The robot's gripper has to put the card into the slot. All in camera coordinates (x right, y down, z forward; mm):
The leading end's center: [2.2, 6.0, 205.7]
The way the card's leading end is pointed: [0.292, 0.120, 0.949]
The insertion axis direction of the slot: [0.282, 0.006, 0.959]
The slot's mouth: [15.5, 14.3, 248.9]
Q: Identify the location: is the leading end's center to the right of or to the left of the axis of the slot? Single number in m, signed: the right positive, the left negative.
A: -0.001
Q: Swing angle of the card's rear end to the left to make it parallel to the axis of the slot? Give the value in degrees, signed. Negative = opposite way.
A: -1
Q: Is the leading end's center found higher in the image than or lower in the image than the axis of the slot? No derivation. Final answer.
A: higher
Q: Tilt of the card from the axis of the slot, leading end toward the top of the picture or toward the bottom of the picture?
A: down
